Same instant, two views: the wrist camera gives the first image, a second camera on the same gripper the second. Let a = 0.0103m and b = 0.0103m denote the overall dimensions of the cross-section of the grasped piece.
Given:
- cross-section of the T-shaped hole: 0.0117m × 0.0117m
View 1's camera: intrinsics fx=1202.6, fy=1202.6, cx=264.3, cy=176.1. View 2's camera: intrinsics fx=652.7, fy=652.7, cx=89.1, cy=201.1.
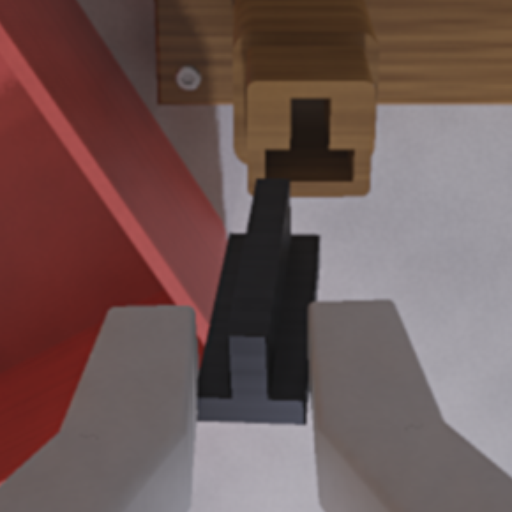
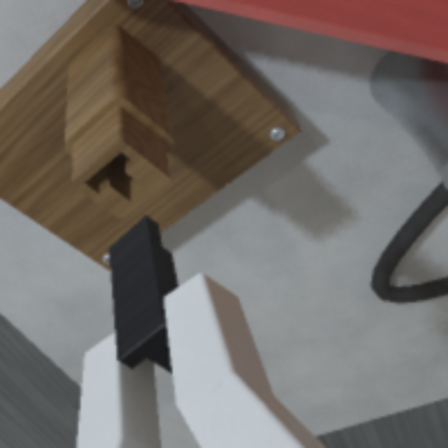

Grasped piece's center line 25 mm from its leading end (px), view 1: [253, 353]
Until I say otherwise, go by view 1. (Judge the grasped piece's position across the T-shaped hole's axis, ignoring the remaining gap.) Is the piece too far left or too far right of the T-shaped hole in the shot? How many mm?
Left, 5 mm
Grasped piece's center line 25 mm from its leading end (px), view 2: [160, 339]
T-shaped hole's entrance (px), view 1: [309, 140]
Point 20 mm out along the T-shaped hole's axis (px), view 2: [124, 244]
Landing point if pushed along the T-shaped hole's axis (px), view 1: [271, 136]
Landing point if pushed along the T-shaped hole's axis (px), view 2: [139, 170]
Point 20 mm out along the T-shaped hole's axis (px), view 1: [317, 209]
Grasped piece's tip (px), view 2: [146, 244]
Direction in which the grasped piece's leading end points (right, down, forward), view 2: [-0.02, -0.55, 0.83]
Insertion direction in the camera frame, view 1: [-0.01, -0.42, 0.91]
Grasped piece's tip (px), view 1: [274, 217]
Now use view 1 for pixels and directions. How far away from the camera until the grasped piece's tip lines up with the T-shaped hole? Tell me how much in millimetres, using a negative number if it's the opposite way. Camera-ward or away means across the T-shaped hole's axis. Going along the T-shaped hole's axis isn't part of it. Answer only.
1
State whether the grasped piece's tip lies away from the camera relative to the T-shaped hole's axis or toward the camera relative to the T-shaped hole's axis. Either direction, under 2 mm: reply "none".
none
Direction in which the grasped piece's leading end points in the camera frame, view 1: [0.09, -0.47, 0.88]
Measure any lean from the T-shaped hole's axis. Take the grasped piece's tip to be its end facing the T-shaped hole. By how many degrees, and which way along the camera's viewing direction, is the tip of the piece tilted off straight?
3° toward the camera
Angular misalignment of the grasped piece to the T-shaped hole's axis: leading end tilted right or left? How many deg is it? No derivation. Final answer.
Right, 6°
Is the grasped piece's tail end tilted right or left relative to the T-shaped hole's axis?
Left
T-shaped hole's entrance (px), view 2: [121, 182]
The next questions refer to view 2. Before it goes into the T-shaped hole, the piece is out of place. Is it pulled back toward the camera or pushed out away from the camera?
Pulled back
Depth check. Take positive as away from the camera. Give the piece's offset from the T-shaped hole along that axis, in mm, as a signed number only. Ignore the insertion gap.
-3
